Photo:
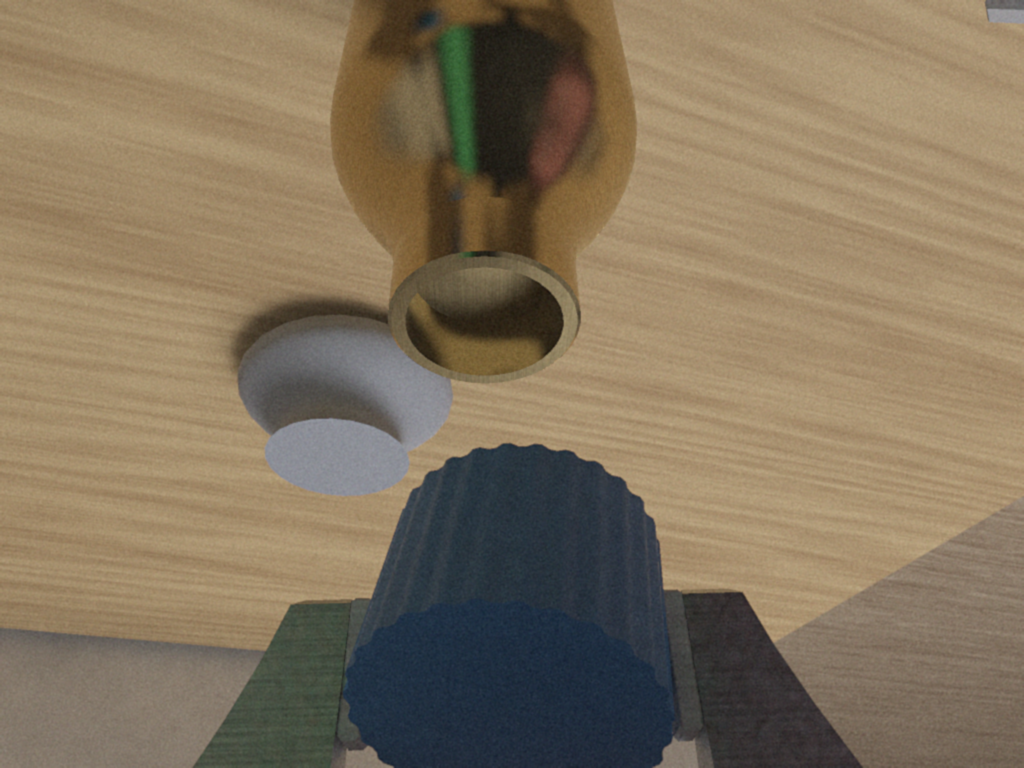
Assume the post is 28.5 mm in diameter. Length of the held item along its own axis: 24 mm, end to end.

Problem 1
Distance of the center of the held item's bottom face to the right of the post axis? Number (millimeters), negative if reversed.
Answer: 5.2
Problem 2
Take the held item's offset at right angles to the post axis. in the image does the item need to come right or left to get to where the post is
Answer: left
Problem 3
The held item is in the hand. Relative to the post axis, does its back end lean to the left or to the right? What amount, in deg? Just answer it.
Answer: left, 7°
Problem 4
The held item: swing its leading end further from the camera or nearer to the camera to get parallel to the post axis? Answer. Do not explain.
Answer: nearer
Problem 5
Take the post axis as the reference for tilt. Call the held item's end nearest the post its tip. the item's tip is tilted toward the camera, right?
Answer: no
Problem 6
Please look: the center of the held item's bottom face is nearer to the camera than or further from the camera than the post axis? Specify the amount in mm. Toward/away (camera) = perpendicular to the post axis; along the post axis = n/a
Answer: further, 5.3 mm
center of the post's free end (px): (484, 326)
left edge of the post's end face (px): (392, 327)
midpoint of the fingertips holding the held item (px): (516, 601)
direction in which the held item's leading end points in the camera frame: [0.11, -0.51, 0.85]
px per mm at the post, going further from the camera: 4.6
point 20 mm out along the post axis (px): (484, 438)
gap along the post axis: 33.5 mm
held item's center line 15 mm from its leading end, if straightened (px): (531, 670)
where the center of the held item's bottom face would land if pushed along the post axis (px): (519, 348)
